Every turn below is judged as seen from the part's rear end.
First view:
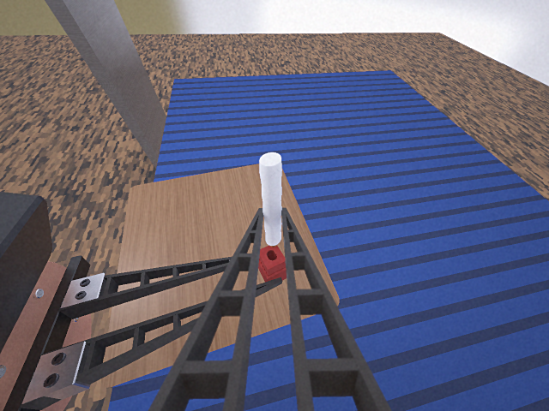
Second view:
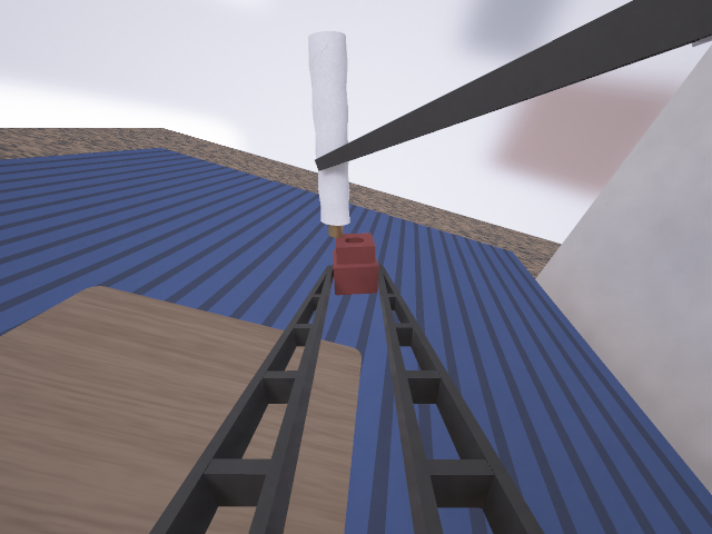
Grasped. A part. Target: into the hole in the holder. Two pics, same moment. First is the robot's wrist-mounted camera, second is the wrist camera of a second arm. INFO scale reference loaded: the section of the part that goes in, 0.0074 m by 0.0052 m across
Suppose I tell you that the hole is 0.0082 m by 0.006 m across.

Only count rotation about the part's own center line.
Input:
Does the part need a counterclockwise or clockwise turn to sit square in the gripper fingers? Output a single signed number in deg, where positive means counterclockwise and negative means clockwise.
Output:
14.8
